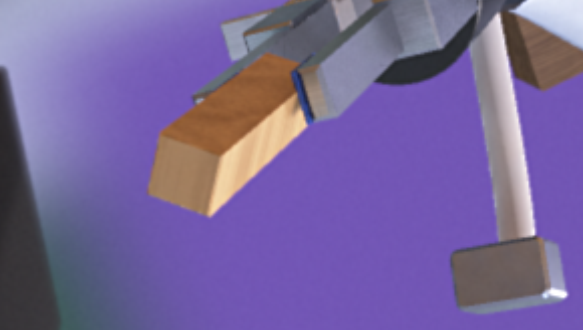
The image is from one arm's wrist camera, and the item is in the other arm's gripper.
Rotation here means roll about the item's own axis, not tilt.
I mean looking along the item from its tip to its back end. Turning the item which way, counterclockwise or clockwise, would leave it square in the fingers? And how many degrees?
32° counterclockwise
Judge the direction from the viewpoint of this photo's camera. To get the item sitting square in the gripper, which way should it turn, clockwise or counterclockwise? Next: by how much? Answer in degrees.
32° counterclockwise
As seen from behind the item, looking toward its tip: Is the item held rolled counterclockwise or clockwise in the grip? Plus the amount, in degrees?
32° counterclockwise
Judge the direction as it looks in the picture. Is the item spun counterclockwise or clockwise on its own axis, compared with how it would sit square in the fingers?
clockwise
